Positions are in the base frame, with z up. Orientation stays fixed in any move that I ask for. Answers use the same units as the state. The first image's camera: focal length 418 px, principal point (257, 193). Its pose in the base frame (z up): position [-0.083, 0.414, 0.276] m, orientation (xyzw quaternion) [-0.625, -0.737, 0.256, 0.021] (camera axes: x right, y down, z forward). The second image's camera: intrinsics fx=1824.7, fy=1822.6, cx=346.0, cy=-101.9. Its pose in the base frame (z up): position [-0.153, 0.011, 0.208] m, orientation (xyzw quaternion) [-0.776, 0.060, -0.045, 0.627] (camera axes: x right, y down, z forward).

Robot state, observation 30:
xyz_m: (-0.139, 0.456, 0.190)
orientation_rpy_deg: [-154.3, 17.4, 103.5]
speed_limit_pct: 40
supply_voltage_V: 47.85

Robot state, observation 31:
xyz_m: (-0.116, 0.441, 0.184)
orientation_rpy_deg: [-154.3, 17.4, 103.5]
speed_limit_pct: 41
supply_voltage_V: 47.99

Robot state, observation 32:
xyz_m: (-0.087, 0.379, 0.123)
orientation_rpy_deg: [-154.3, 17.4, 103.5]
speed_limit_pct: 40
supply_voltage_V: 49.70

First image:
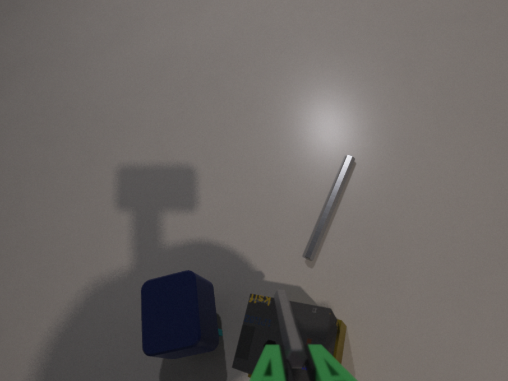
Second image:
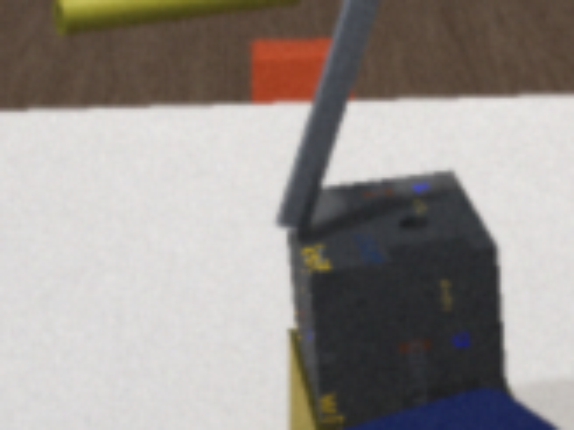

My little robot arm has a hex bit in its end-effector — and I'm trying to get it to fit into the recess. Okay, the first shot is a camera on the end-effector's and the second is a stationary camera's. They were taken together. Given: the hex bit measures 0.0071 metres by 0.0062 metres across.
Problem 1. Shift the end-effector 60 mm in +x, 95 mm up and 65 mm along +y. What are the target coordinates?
(-0.027, 0.444, 0.218)
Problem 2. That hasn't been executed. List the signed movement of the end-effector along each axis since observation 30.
(0.052, -0.077, -0.067)
